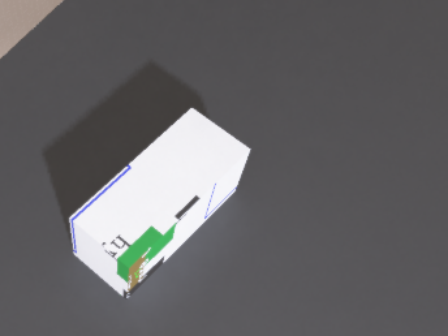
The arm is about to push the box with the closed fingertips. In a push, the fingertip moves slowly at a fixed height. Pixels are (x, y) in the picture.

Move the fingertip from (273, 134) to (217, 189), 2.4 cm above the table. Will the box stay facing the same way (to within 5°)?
No.
